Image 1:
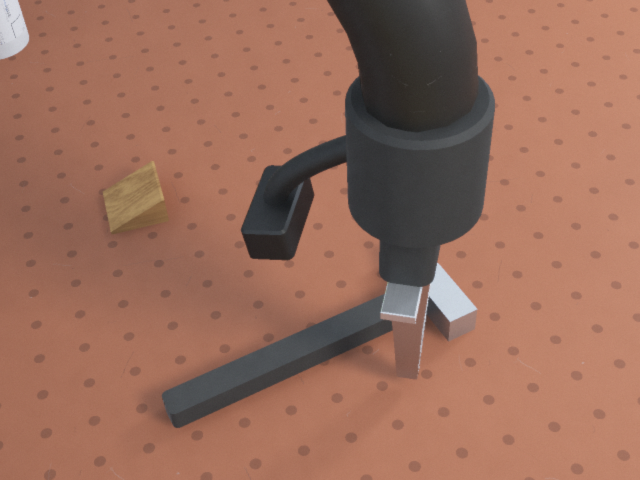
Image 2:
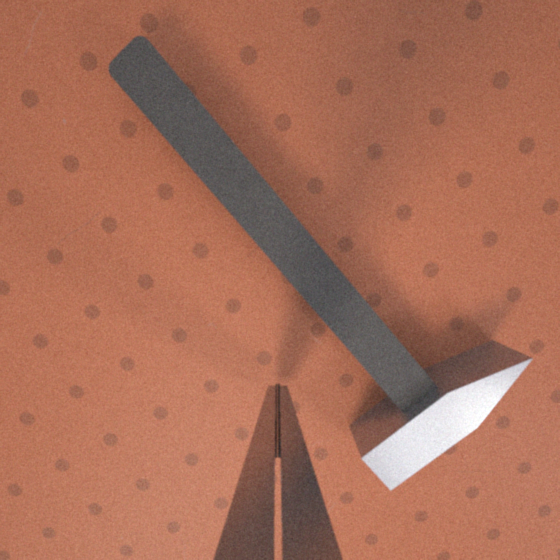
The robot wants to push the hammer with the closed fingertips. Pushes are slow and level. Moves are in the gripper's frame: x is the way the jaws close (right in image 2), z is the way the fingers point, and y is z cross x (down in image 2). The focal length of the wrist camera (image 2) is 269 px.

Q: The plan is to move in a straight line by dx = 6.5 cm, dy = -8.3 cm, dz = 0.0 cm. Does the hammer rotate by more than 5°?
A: Yes
